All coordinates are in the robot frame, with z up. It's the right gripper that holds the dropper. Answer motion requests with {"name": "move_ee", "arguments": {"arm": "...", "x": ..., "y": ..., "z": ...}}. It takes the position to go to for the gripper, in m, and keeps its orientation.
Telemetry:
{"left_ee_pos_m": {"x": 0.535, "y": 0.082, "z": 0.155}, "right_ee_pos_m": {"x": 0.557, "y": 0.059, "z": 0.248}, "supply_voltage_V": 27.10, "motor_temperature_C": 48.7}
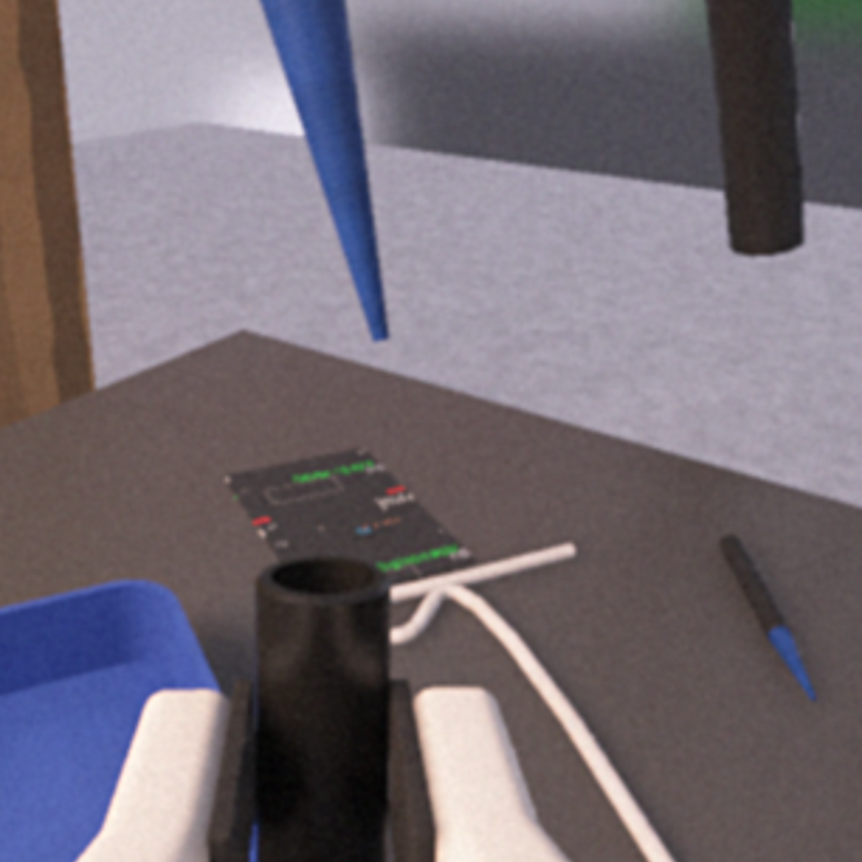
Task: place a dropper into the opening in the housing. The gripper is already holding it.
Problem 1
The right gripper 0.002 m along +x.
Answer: {"name": "move_ee", "arguments": {"arm": "right", "x": 0.559, "y": 0.059, "z": 0.248}}
